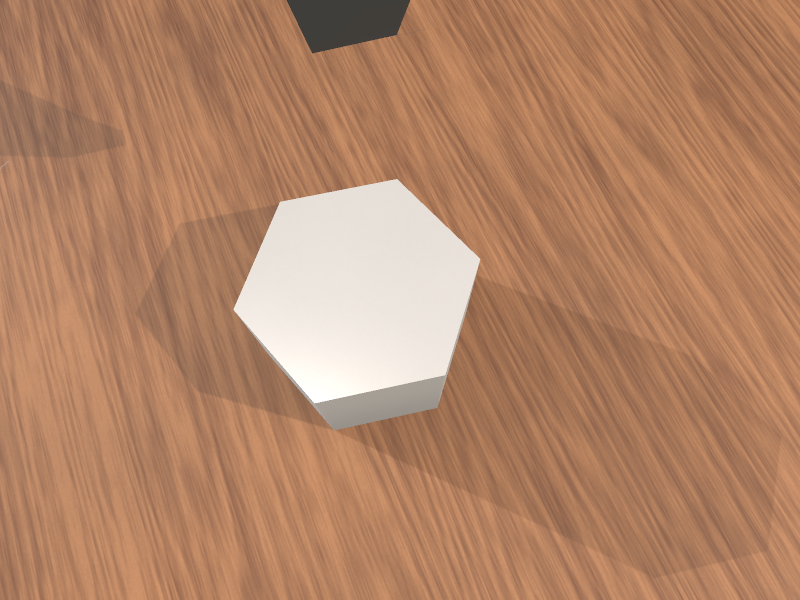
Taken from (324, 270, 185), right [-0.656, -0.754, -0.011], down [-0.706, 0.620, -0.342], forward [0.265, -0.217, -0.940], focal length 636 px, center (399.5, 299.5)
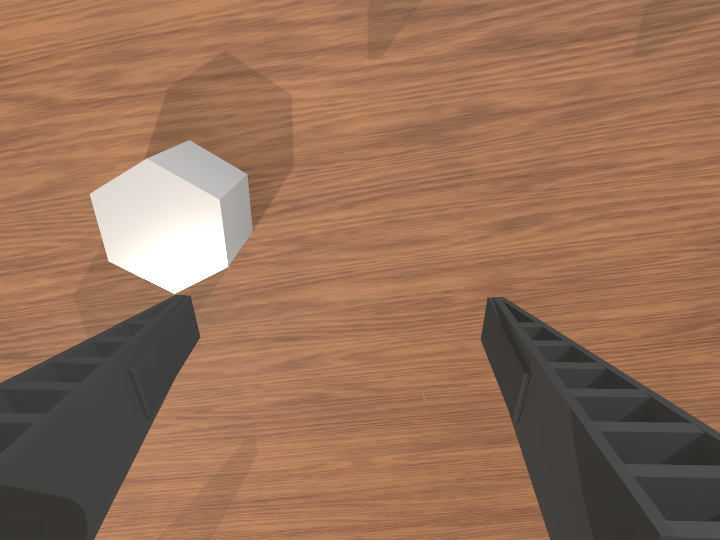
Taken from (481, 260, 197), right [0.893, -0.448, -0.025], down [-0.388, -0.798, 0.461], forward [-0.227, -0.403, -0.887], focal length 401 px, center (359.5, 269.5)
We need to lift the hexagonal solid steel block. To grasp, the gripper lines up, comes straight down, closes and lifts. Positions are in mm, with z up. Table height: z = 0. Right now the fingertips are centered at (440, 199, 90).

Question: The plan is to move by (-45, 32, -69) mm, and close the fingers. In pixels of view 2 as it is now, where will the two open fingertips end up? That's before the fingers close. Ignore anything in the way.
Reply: (134, 217) and (329, 217)

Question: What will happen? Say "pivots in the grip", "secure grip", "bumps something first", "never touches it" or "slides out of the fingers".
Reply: bumps something first
